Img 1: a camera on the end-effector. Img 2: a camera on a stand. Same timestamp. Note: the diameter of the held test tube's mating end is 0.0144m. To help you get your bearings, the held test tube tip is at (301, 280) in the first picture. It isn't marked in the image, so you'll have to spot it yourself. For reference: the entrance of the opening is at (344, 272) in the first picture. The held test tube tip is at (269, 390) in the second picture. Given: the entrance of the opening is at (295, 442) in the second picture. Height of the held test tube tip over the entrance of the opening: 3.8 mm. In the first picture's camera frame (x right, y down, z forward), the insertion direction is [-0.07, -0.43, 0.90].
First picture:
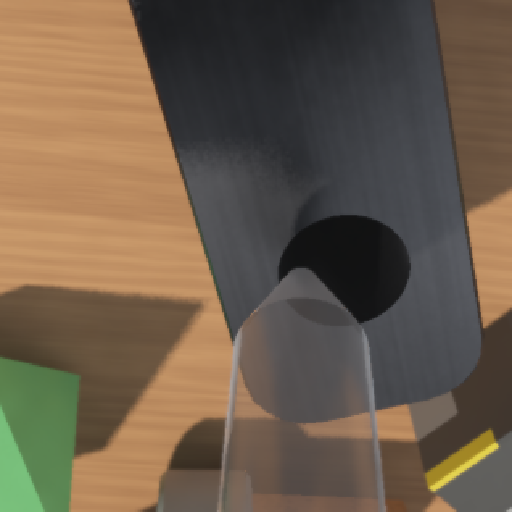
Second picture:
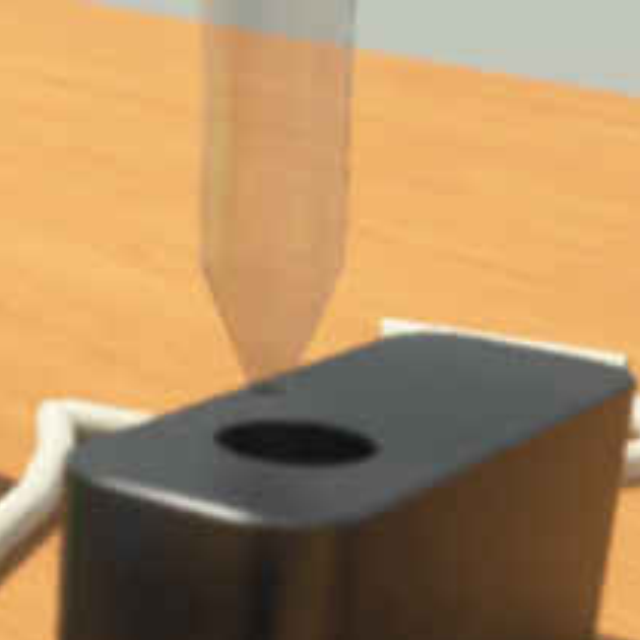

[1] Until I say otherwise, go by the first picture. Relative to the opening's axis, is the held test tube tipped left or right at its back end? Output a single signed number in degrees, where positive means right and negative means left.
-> -4
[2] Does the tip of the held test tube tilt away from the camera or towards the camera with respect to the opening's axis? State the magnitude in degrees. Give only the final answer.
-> 0 degrees
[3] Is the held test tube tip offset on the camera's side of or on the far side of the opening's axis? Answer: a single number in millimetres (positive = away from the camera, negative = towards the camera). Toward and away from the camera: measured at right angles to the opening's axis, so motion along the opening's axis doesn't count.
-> -2
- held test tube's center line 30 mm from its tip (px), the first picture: (301, 480)
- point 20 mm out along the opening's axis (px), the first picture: (366, 382)
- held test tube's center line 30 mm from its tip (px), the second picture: (275, 78)
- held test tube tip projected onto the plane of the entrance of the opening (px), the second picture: (266, 426)
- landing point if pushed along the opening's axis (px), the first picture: (298, 262)
